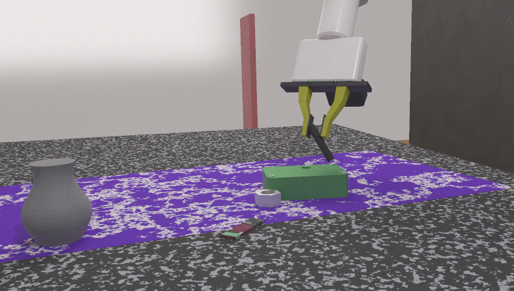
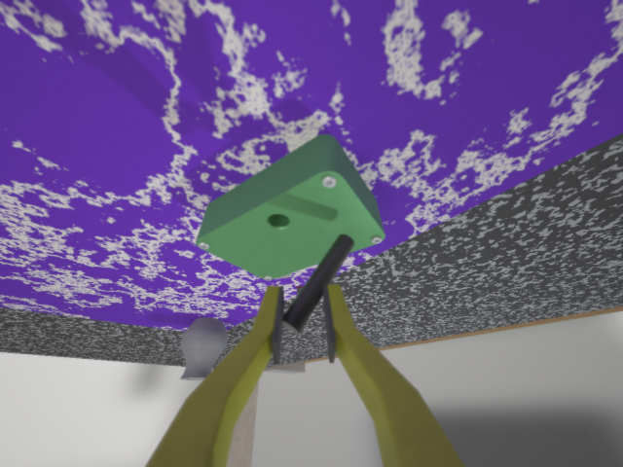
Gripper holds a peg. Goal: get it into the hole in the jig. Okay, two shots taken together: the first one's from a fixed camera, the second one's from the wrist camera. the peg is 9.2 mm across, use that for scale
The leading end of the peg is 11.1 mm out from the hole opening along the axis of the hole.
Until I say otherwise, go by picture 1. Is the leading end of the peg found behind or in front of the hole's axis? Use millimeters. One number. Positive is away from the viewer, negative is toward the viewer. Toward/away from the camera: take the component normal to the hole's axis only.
-14.4

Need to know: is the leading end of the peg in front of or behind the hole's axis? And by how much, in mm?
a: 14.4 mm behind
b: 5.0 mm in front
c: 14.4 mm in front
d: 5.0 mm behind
c

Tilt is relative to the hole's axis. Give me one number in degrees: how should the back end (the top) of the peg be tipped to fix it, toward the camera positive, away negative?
+15°

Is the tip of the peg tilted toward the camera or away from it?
toward

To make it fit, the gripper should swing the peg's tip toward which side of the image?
Left

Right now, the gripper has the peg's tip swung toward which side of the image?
Right
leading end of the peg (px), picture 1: (331, 160)
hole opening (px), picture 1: (306, 167)
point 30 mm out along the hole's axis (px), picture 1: (305, 143)
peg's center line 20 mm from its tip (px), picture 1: (322, 146)
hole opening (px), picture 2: (278, 222)
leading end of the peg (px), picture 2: (346, 240)
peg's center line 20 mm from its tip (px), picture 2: (326, 271)
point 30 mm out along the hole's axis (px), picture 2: (274, 275)
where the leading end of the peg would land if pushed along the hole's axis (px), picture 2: (343, 222)
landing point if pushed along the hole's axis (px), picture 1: (331, 169)

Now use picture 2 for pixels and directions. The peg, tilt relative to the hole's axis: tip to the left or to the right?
right

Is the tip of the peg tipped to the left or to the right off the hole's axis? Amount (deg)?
right, 33 degrees
